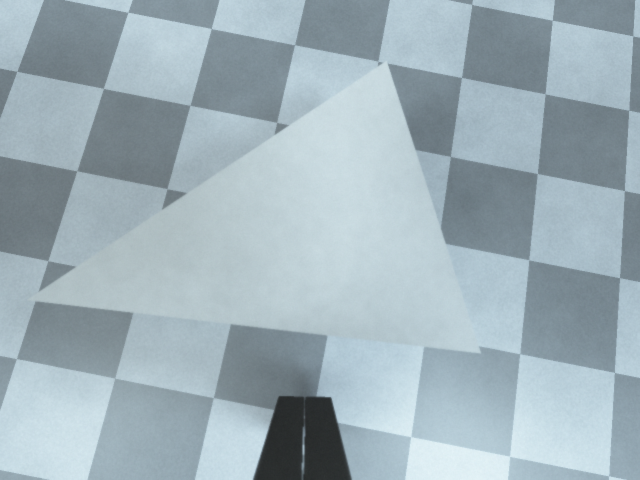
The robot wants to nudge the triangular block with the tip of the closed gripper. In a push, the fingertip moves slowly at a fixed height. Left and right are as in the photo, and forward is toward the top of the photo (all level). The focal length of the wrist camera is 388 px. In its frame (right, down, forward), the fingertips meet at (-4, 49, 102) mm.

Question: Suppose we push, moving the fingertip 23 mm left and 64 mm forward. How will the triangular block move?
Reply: It slides, and turns clockwise by about 40° (seen from above).

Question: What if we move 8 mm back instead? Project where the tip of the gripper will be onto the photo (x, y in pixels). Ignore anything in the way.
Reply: (303, 462)
